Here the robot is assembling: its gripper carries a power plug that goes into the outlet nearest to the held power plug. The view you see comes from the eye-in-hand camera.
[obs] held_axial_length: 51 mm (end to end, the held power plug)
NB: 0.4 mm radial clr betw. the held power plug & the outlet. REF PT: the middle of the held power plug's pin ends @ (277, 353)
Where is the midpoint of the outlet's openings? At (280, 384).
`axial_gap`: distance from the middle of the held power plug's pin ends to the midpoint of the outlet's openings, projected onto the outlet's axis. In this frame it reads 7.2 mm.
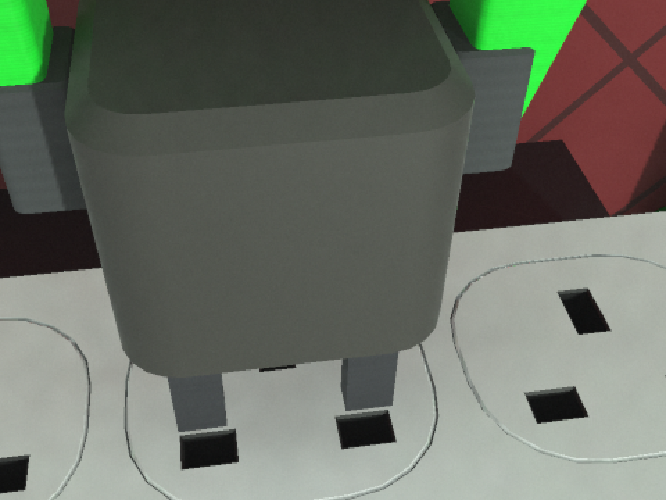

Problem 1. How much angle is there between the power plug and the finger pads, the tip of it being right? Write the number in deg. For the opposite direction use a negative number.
0
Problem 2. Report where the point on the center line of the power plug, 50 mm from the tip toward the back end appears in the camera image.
(261, 29)
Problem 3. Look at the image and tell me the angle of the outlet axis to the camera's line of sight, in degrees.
37°
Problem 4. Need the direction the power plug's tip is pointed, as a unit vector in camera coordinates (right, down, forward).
[-0.01, 0.72, 0.70]
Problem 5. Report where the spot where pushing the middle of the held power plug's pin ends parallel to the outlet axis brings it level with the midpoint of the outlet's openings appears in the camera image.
(278, 384)
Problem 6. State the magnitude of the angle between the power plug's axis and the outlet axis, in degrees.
0°
